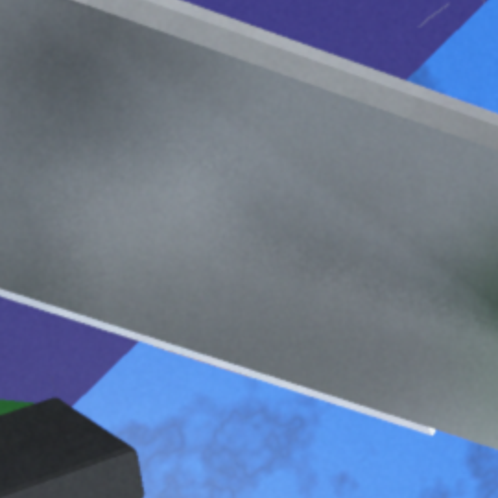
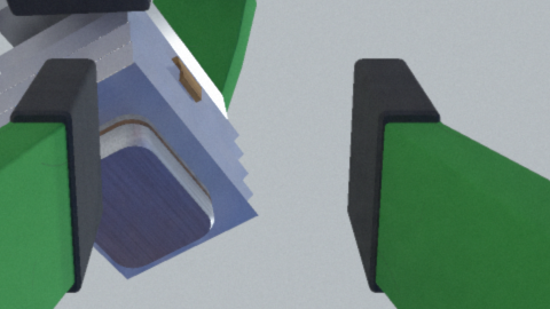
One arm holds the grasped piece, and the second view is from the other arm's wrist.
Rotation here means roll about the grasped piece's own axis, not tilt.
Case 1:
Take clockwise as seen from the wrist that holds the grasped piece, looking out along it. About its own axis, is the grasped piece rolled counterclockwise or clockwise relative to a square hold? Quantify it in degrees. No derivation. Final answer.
Clockwise, 19.3°

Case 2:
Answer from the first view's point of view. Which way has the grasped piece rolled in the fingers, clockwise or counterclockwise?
Clockwise

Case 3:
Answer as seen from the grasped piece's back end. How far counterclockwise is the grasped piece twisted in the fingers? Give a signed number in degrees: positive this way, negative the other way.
-19.3

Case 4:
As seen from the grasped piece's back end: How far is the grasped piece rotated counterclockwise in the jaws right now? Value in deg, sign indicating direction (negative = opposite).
-19.3
